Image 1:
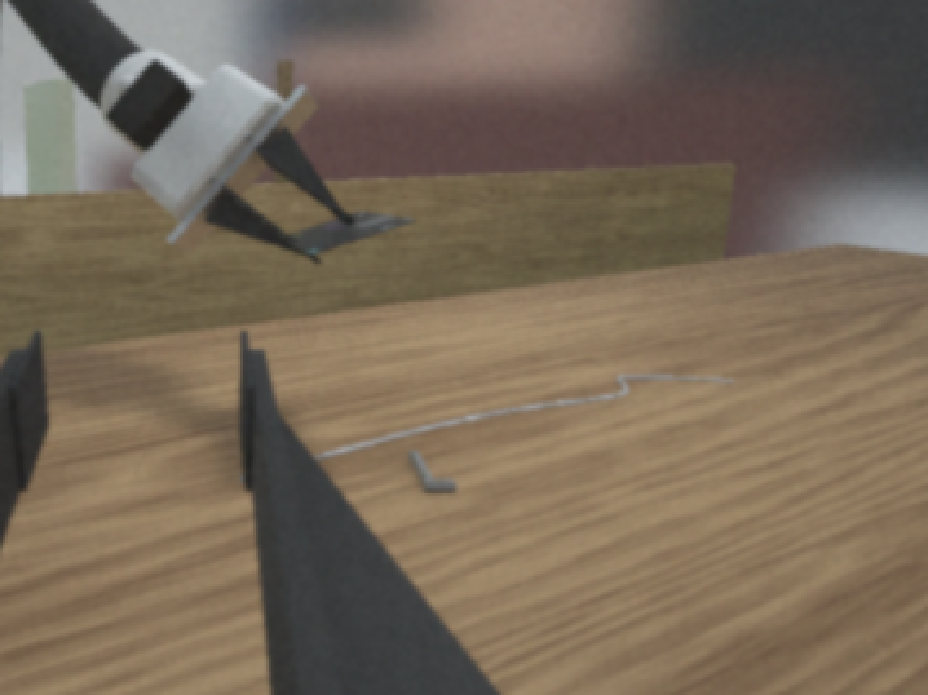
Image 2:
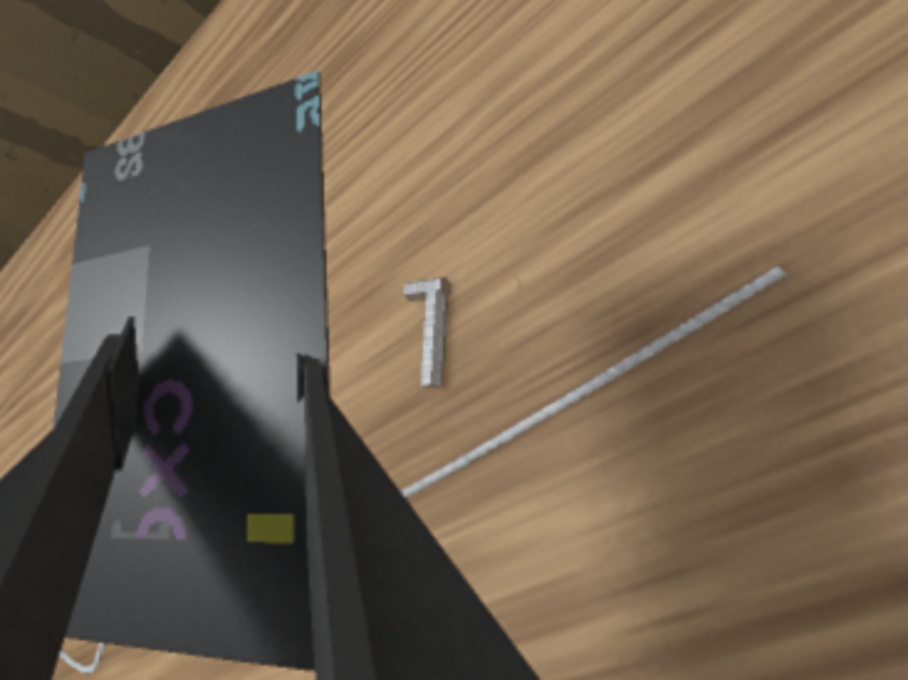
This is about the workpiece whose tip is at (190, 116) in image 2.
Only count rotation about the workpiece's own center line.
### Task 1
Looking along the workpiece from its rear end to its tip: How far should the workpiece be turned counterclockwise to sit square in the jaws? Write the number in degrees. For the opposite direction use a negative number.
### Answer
-32

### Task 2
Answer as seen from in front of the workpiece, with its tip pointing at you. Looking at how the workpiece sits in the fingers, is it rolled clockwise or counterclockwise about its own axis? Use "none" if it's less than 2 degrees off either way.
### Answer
clockwise

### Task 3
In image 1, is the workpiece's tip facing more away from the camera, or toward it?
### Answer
toward

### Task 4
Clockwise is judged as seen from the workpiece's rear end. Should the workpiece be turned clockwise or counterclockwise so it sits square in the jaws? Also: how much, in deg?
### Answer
32 degrees clockwise

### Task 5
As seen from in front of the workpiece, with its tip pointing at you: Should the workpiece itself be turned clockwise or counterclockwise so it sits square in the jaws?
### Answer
counterclockwise
